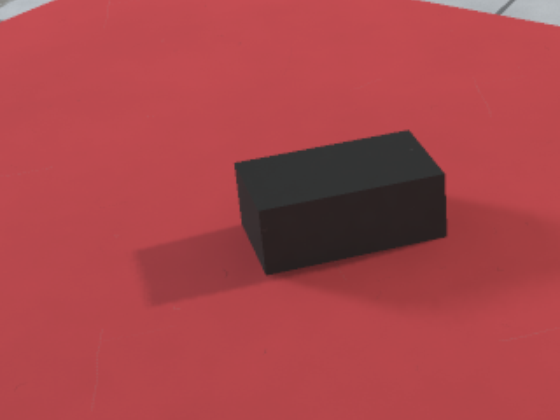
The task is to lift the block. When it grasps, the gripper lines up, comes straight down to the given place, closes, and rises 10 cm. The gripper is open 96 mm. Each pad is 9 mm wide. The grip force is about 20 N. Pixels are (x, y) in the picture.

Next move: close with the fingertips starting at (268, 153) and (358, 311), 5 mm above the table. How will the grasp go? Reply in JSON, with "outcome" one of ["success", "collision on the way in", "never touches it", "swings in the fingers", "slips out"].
{"outcome": "success"}
